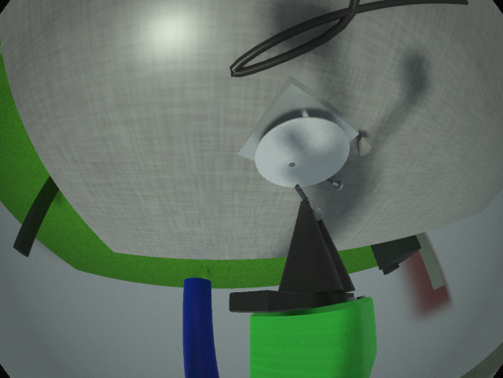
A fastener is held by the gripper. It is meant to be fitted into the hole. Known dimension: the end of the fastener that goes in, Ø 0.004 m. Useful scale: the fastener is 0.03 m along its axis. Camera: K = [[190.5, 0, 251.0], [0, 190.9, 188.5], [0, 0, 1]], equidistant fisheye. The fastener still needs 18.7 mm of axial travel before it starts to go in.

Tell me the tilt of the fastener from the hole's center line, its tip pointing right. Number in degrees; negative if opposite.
-18

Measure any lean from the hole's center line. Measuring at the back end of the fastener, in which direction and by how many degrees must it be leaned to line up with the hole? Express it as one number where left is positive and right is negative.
+18°

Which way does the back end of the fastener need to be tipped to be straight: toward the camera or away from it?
The back end needs to be tipped away from the camera.

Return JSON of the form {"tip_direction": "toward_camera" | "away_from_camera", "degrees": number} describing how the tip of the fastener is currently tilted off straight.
{"tip_direction": "away_from_camera", "degrees": 9}

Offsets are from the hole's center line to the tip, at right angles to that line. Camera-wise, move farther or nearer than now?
Nearer
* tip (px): (296, 186)
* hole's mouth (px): (292, 164)
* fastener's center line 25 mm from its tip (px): (313, 211)
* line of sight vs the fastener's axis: 49°
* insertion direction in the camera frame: [-0.01, -0.82, 0.57]
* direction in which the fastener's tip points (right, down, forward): [-0.26, -0.63, 0.73]
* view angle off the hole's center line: 49°
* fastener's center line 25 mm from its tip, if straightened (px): (302, 218)
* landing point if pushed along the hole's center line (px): (293, 166)
